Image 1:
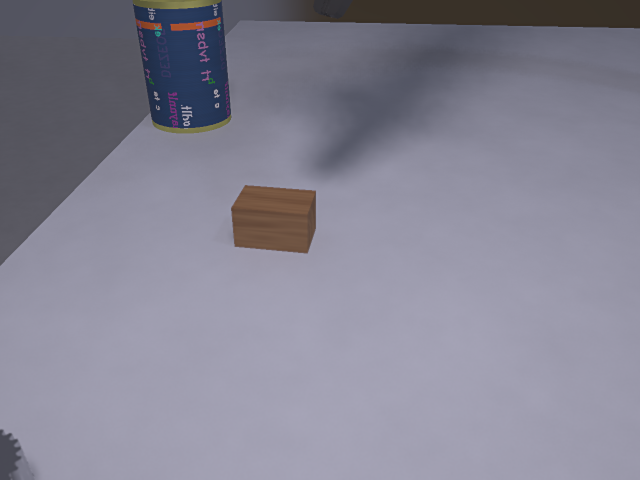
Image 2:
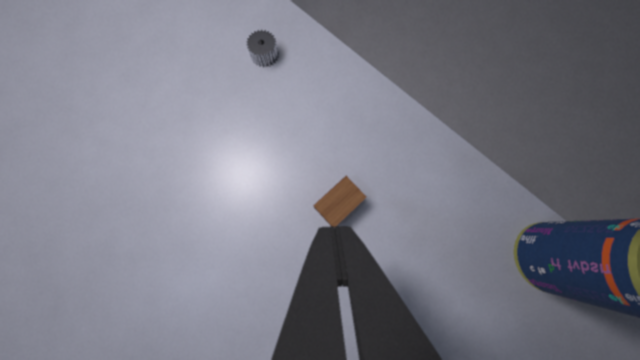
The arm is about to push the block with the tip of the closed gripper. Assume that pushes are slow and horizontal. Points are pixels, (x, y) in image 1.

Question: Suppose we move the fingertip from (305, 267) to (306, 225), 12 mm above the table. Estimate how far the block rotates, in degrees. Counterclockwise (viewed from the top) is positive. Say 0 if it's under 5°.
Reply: 46
